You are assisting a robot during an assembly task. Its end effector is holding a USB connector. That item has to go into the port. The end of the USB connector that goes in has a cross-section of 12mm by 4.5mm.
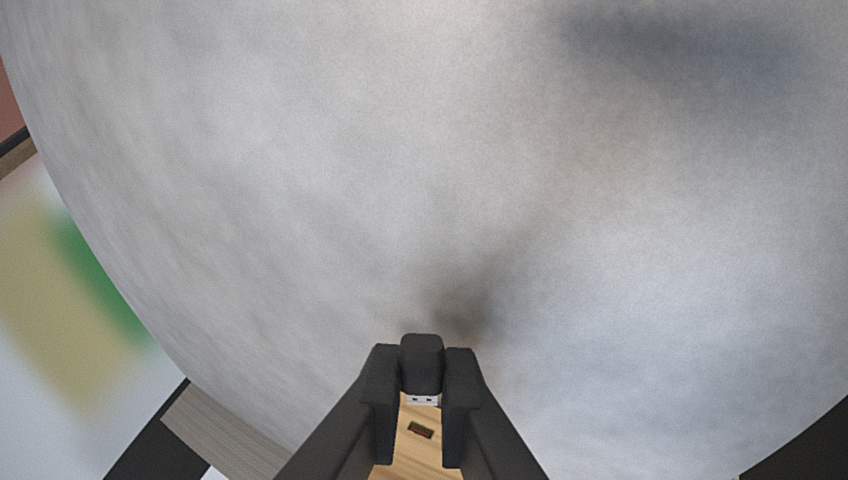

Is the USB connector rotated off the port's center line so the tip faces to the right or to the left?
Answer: right

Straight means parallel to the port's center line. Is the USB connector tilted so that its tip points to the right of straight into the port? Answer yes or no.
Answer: yes

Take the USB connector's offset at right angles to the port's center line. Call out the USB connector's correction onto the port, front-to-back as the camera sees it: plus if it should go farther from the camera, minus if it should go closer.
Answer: +2.2 mm

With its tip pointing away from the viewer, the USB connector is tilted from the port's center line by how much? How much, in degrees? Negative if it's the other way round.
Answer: -2

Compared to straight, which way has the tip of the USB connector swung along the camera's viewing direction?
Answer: Toward the camera

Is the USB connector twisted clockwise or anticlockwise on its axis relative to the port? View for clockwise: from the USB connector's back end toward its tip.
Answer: anticlockwise

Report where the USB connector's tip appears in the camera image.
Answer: [422, 400]

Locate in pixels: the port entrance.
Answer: [420, 430]

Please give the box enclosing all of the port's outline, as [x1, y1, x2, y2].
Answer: [407, 420, 434, 439]

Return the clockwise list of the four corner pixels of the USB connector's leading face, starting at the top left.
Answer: [407, 395], [437, 396], [437, 406], [406, 405]

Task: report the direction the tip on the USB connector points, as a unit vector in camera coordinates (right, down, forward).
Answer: [0.00, 0.75, 0.66]

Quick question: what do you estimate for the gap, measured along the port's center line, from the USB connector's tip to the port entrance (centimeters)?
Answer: 4.10

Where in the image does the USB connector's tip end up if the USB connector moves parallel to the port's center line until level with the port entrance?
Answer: [420, 434]

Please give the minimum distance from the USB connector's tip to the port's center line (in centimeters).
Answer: 0.22
